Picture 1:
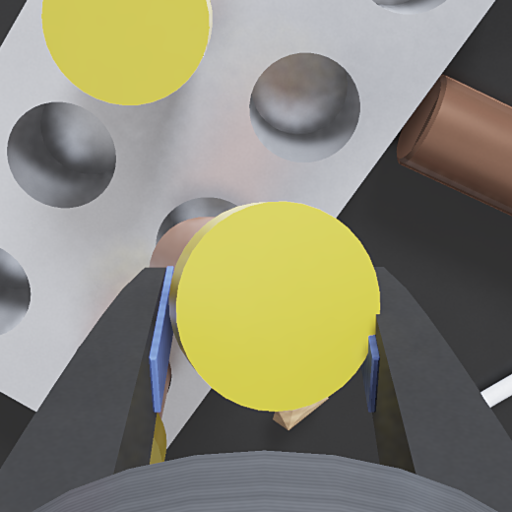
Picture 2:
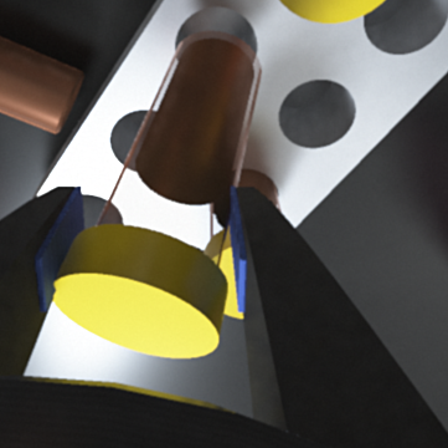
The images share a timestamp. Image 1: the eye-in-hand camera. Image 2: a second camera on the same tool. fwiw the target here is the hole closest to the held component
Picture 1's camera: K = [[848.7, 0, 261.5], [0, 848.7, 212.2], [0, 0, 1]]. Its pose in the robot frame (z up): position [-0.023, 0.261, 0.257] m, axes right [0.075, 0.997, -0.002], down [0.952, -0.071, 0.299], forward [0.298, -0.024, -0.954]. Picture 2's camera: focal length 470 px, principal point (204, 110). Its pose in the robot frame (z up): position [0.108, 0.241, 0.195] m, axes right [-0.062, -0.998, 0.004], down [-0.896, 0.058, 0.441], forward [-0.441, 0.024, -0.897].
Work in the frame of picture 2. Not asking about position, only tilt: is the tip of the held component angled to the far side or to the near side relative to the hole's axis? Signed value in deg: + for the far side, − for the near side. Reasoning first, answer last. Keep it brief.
Tip at (217, 66)
50 mm back along its center line: (175, 193)
If it were straight, that would be at (224, 148)
The difference has a component of 49.7 px to the far side
At about 3.68 px/mm, that's 49.7 / 3.68 = 13.5 mm
Its rear end leans asin(13.5 / 50) = 16° that way, so its tip points to the near side
So: -16

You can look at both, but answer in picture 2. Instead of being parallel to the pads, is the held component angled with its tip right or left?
right

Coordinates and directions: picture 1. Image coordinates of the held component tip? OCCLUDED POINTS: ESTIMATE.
(204, 272)

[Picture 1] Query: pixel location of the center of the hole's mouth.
(208, 247)

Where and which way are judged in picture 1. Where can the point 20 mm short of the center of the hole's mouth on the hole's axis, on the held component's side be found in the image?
(203, 274)

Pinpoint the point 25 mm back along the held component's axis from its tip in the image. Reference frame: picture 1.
(221, 279)

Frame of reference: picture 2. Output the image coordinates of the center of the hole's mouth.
(216, 48)

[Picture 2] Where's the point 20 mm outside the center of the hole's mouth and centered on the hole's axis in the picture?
(217, 68)

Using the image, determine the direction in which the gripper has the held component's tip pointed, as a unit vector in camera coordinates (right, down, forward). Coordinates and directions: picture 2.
[0.22, -0.67, 0.71]

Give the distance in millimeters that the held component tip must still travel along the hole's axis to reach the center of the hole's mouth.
18.4 mm

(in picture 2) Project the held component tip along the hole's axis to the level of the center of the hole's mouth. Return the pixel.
(216, 48)

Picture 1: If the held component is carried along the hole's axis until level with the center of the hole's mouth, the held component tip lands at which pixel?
(208, 247)

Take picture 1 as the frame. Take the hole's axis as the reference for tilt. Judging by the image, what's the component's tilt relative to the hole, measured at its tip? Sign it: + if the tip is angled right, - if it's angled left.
-9°

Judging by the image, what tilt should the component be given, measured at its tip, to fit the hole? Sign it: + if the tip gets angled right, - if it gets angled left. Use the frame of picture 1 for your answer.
9°
